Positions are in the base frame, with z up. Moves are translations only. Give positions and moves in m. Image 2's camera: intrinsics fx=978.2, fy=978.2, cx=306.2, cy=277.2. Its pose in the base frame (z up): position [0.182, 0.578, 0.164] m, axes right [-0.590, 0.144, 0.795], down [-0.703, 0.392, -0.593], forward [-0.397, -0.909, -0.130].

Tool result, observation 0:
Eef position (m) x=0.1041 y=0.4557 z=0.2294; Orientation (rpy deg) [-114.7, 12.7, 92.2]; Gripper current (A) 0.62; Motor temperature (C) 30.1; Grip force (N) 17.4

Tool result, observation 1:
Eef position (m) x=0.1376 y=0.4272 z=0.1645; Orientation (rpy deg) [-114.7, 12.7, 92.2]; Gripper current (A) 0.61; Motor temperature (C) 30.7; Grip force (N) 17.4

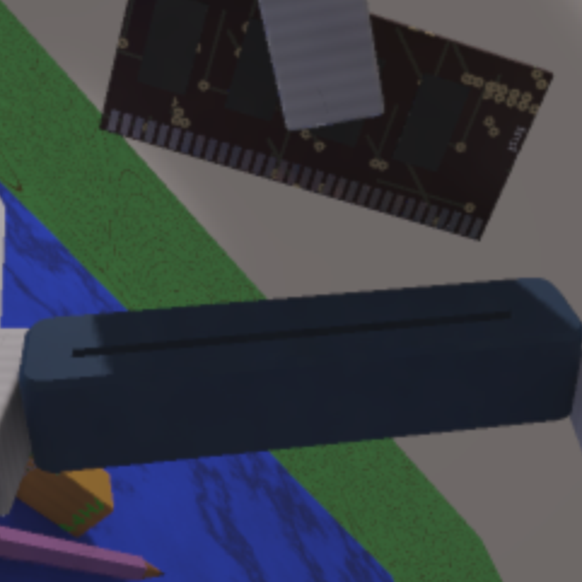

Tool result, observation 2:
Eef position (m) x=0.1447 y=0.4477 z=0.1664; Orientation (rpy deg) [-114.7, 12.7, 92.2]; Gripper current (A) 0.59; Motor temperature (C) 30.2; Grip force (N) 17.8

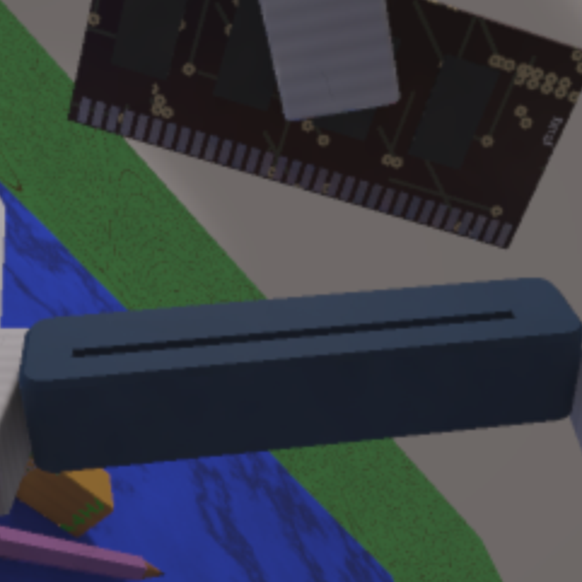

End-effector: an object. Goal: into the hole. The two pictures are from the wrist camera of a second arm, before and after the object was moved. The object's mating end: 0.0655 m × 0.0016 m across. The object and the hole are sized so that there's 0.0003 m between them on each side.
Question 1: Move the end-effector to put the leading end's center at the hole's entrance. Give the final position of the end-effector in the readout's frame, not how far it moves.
x=0.1272 y=0.4516 z=0.1536
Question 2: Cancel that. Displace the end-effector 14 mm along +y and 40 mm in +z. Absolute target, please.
x=0.1447 y=0.4617 z=0.2064
